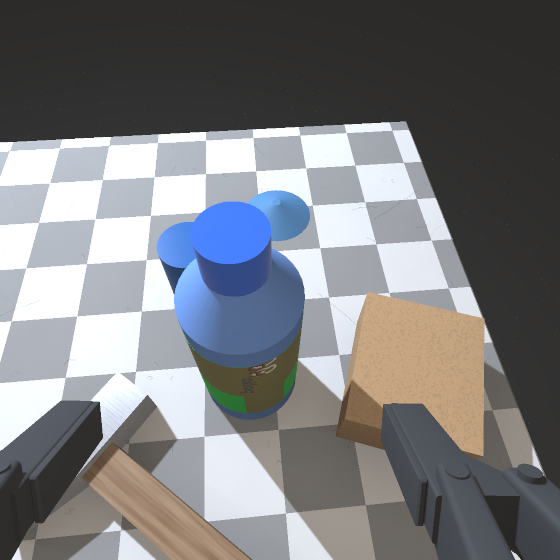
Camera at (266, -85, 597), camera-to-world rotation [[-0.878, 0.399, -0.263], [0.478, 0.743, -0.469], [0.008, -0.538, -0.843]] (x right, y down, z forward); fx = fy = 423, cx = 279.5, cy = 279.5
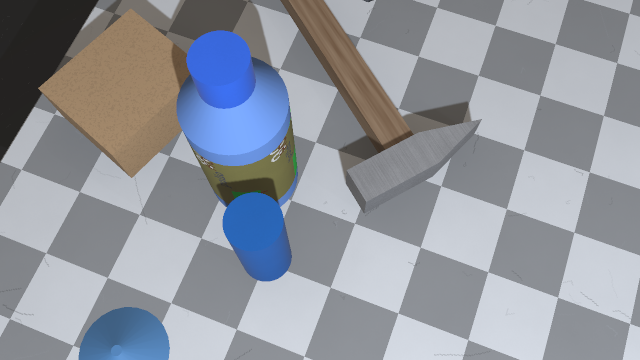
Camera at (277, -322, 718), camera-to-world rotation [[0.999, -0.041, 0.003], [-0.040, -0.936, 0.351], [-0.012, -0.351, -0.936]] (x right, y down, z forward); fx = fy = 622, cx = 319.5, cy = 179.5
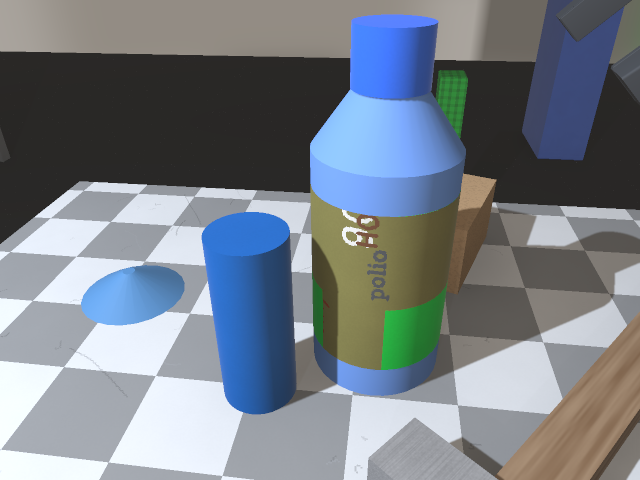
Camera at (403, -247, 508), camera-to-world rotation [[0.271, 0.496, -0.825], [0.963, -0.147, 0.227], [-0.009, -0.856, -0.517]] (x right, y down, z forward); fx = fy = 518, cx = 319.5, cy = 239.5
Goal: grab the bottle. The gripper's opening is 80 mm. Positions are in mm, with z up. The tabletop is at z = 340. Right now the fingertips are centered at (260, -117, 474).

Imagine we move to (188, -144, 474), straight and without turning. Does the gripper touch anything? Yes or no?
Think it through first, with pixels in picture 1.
Path of the gripper's tip: (242, 420) to (389, 256)
Height above the table: 134 mm to 134 mm
After 59 mm, a finger hits the bottle at (226, 270).
Answer: Yes
